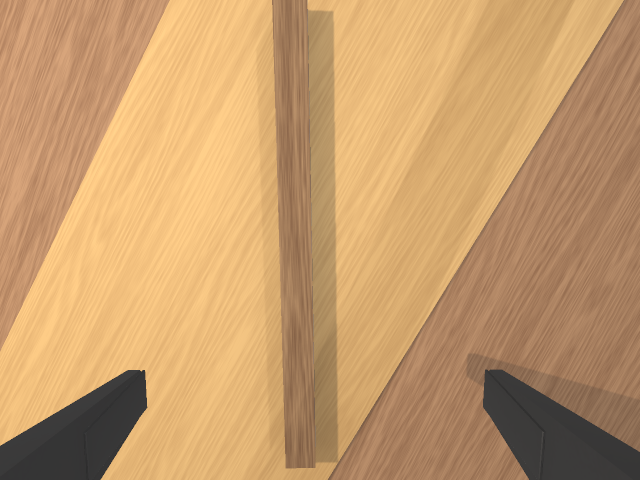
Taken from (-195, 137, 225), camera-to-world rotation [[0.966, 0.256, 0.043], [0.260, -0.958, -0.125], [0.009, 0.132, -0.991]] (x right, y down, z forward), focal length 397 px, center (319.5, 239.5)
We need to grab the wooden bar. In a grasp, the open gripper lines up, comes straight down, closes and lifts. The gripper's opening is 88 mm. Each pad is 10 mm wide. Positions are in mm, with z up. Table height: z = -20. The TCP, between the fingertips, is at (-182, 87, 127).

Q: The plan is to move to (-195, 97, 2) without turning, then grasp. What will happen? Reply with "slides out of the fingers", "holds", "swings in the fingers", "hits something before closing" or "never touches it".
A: never touches it

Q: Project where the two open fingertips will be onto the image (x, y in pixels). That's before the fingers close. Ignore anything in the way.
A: (220, 256) and (375, 256)

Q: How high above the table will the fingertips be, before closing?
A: 22 mm

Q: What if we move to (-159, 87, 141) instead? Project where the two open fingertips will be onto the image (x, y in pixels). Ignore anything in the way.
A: (222, 443) and (604, 442)

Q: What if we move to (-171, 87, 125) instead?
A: (189, 394) and (517, 393)
